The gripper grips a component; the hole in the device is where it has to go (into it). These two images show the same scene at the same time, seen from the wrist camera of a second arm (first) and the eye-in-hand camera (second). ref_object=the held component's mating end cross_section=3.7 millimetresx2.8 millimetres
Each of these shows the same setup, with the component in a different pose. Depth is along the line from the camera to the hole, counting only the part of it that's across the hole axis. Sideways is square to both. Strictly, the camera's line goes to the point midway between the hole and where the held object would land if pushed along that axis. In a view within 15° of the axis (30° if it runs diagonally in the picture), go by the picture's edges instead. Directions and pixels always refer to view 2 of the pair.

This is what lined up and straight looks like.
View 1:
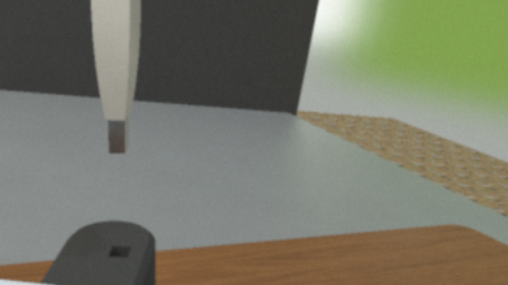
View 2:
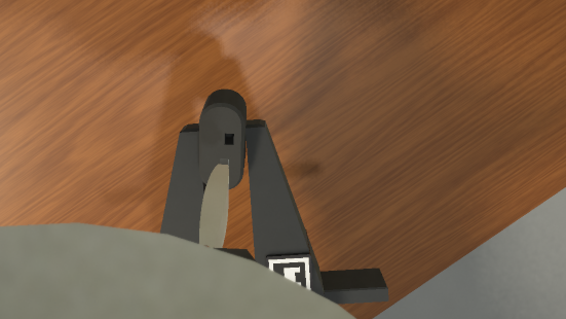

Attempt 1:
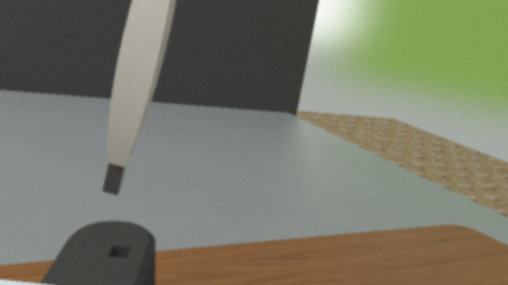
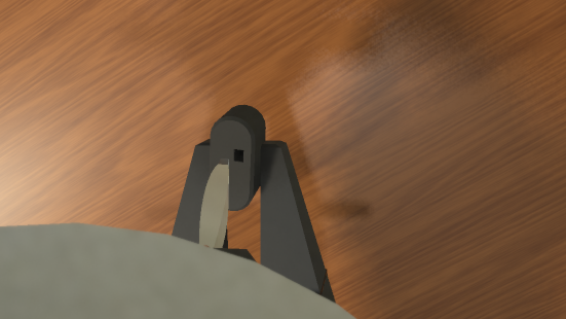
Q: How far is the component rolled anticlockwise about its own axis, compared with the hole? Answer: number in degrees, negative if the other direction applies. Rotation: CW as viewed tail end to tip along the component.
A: 0.0
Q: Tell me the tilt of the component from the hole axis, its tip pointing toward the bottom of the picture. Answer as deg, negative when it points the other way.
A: -5.3
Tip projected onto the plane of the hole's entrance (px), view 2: x=234, y=151

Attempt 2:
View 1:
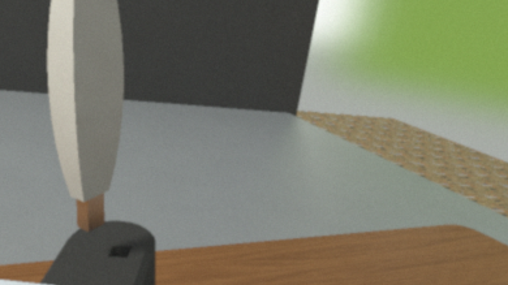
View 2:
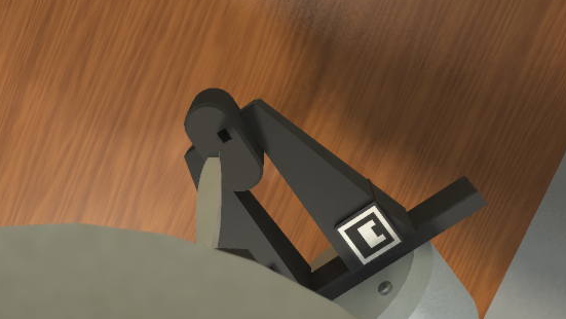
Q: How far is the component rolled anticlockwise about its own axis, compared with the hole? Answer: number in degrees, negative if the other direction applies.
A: -33.3
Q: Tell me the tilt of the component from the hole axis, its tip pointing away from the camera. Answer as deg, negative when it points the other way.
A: -3.0
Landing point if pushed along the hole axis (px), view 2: x=216, y=147

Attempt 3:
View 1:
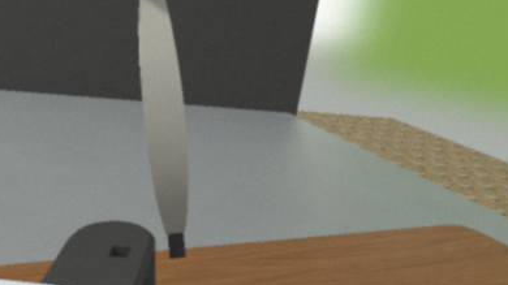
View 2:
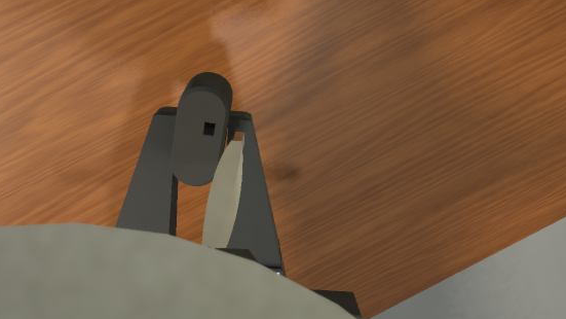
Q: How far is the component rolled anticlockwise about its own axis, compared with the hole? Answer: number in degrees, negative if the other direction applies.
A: +10.2
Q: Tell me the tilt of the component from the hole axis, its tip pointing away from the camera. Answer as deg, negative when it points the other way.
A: -12.9
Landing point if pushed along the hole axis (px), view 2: x=240, y=135

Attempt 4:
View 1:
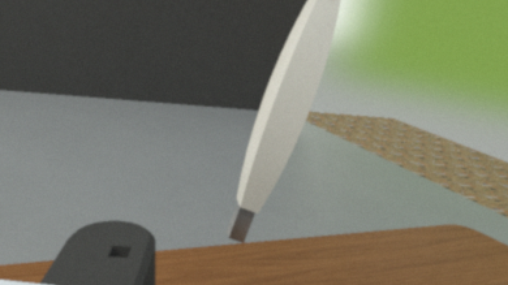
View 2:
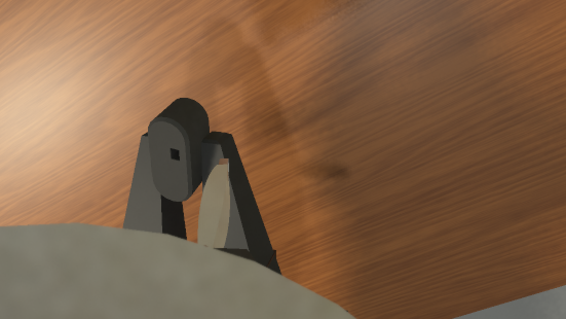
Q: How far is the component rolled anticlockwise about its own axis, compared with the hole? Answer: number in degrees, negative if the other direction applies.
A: +5.4
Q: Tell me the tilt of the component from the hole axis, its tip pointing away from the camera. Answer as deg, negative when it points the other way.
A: +17.8
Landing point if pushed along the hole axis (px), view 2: x=227, y=159

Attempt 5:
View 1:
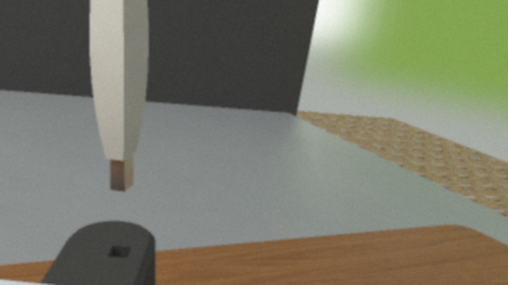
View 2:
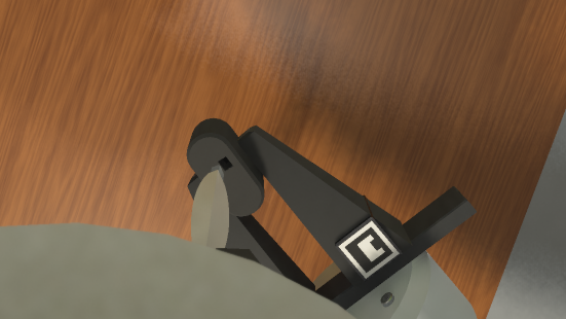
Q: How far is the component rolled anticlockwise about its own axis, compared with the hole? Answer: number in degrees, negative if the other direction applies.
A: -13.4
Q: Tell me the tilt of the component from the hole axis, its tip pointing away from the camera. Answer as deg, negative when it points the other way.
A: 0.0
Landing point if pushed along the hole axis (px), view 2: x=219, y=157
